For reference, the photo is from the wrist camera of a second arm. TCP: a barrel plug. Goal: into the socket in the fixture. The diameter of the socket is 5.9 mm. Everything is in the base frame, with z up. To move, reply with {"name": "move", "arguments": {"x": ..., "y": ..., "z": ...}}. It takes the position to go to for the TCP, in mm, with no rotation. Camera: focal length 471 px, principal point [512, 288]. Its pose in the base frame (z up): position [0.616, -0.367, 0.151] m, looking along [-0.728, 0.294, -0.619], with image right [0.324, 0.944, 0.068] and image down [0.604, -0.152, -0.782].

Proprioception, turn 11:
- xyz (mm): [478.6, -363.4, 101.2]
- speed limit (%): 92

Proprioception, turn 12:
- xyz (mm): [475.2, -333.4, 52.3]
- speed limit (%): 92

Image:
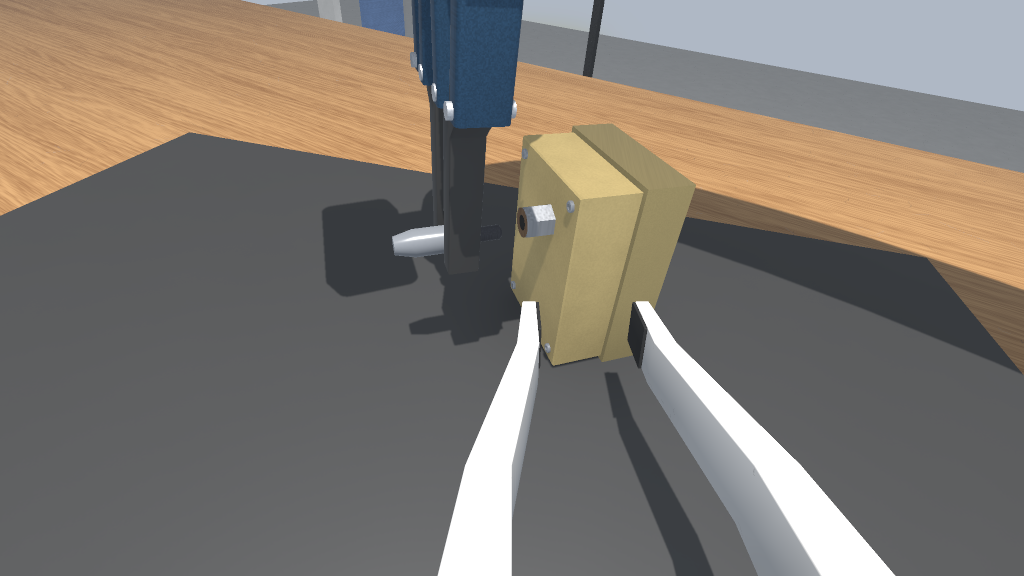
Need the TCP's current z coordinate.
52.3 mm

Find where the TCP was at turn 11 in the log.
[478.6, -363.4, 101.2]

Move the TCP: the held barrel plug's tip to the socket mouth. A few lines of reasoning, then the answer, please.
Now at [475.2, -333.4, 52.3]
Move by [-0.9, 8.7, 2.2]
x: 475.2 - 0.9 = 474.3
y: -333.4 + 8.7 = -324.7
z: 52.3 + 2.2 = 54.5
So: {"name": "move", "arguments": {"x": 474.3, "y": -324.7, "z": 54.5}}

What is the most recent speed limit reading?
92%
